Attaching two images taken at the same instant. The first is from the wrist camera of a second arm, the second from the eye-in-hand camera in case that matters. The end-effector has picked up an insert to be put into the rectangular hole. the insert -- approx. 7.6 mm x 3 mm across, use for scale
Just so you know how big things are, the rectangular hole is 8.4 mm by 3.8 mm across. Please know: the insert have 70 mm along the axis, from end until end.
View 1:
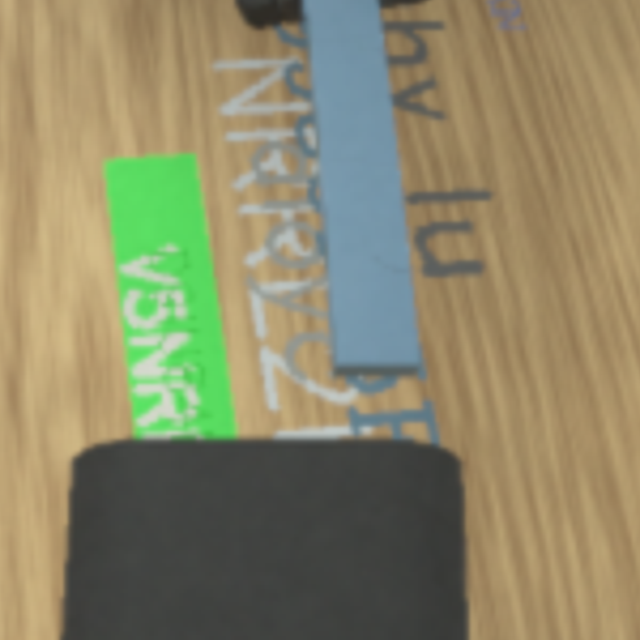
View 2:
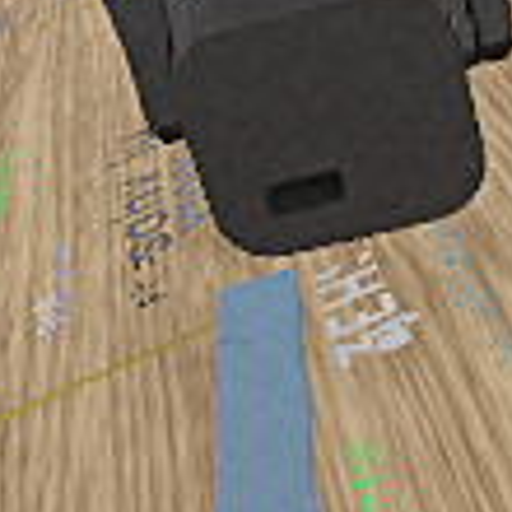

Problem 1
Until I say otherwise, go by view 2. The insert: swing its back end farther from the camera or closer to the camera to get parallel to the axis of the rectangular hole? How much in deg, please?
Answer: 0°
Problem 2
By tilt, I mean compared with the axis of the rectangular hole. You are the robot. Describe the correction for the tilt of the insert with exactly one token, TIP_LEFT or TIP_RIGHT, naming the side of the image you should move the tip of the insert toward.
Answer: TIP_RIGHT
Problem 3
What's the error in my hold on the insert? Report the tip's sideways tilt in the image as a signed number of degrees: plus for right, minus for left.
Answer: -2°
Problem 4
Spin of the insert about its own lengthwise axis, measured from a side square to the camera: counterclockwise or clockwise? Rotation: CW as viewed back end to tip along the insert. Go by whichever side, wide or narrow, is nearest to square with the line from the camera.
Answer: Counterclockwise
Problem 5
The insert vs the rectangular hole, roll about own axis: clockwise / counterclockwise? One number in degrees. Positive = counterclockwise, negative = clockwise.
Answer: +4
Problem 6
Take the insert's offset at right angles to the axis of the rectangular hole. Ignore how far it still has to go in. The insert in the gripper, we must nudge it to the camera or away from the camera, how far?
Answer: To the camera, 3 mm.
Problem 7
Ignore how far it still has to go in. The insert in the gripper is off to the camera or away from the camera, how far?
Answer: Away from the camera, 3 mm.
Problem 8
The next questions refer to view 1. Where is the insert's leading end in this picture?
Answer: (376, 371)
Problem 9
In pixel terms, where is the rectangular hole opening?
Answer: (319, 516)
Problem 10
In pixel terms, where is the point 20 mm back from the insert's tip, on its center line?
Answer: (359, 179)
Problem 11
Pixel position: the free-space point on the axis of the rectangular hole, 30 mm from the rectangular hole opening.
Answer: (314, 204)
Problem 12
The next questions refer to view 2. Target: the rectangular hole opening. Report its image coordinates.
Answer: (305, 193)
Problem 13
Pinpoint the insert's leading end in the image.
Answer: (259, 291)
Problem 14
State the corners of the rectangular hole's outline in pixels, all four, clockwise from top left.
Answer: (260, 187), (340, 168), (349, 199), (270, 218)
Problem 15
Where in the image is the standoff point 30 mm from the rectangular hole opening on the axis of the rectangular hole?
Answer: (309, 357)
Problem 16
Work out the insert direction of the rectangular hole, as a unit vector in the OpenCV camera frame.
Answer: [0.12, -0.49, 0.87]
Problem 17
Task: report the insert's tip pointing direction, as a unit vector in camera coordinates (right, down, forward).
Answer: [0.08, -0.48, 0.87]
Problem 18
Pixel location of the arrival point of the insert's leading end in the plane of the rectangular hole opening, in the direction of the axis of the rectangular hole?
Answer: (261, 221)
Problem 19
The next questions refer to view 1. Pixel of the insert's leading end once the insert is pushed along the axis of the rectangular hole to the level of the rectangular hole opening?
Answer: (380, 523)
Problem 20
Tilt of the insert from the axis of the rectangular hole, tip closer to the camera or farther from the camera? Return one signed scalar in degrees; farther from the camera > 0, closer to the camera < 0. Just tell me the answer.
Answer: 0
